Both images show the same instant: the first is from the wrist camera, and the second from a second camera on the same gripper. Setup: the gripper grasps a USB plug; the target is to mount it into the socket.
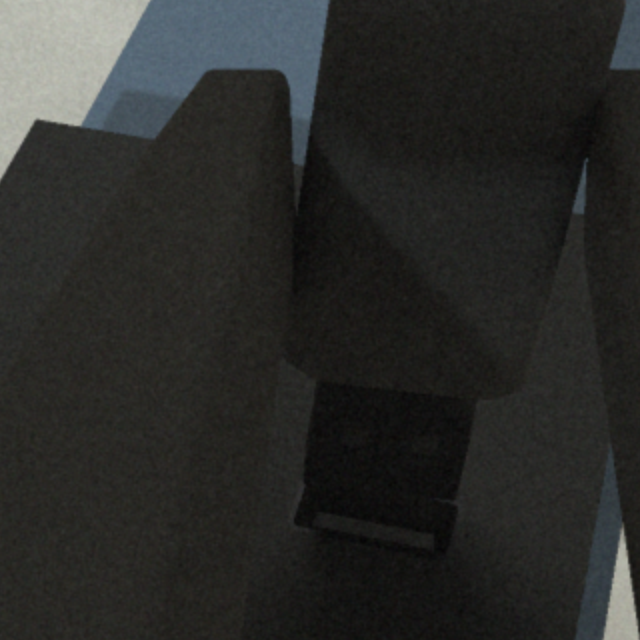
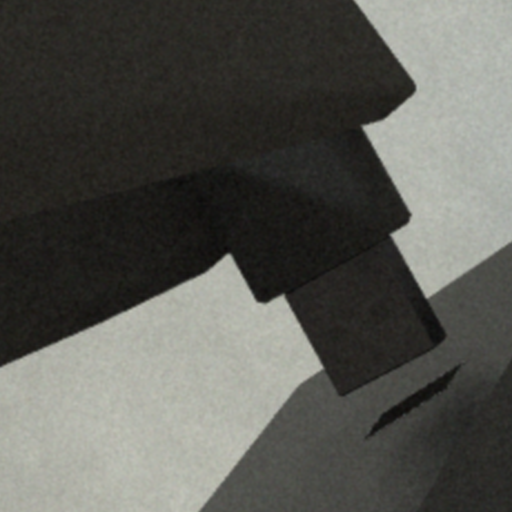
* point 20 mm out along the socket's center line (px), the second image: (284, 251)
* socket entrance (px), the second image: (413, 401)
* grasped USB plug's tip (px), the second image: (394, 367)

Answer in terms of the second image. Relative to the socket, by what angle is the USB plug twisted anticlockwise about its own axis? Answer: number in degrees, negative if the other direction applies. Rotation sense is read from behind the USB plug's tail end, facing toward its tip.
12

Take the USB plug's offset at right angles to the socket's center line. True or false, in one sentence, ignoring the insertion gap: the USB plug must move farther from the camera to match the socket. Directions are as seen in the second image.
False, it must not move farther from the camera.

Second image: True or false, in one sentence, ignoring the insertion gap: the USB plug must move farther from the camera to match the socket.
False, it must not move farther from the camera.

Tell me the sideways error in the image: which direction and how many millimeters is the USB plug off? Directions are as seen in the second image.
Right, 0.7 mm

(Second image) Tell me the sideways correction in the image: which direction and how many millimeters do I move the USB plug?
Left, 0.7 mm

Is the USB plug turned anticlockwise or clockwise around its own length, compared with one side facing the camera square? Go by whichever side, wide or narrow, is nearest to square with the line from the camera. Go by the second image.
clockwise
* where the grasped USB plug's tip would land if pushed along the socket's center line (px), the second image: (417, 395)
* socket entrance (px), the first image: (376, 515)
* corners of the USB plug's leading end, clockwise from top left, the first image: (305, 446), (454, 463), (455, 503), (302, 486)
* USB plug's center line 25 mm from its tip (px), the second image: (274, 152)
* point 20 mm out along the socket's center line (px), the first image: (378, 352)
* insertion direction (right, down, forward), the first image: [-0.03, 0.72, 0.69]
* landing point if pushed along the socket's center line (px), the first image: (379, 502)

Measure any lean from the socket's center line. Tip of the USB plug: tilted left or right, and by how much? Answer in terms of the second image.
Left by 12°

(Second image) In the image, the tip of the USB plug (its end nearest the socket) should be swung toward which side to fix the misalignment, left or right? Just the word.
right
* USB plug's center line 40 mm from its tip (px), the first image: (470, 33)

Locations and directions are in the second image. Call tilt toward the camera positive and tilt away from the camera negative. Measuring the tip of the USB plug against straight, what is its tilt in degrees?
+5°

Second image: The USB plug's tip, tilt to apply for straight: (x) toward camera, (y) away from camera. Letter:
y
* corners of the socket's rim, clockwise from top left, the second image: (382, 413), (464, 361), (446, 388), (363, 441)
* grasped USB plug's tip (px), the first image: (379, 474)

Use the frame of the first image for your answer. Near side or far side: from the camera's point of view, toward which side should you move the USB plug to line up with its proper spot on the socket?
Near side

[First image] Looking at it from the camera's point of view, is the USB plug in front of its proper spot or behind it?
behind
